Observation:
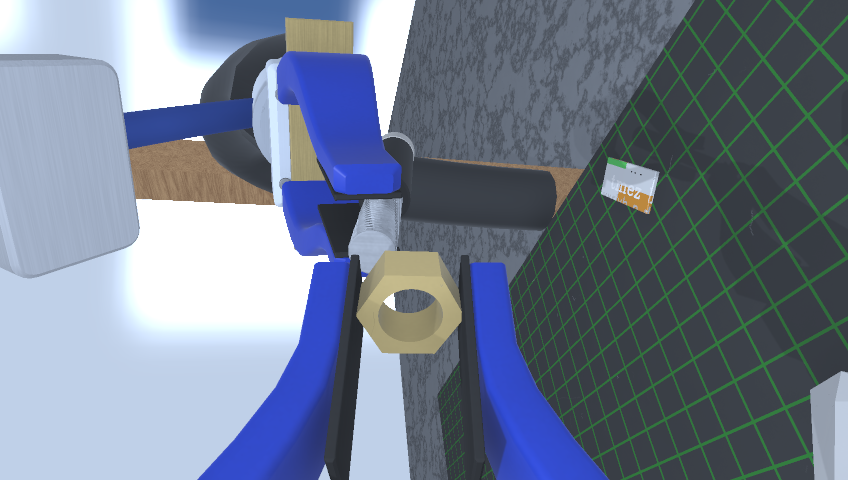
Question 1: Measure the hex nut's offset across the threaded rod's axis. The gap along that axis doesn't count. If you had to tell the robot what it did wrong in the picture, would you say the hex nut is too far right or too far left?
I'd say it's too far right.
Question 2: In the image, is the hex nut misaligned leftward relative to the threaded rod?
No
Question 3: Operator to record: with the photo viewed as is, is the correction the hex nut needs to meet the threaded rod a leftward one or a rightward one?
Leftward
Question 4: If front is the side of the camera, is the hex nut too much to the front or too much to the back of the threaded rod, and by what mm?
Too much to the back, 0.9 mm.
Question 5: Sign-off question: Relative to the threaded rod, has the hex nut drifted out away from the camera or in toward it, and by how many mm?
Out away from the camera, 0.9 mm
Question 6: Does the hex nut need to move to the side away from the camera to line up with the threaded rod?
No
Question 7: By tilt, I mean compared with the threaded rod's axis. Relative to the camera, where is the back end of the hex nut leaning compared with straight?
Away from the camera
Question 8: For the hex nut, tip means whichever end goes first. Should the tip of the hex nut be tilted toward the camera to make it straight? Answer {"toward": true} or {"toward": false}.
{"toward": false}
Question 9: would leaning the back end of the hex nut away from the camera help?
no
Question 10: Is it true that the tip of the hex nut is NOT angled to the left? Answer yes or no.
no
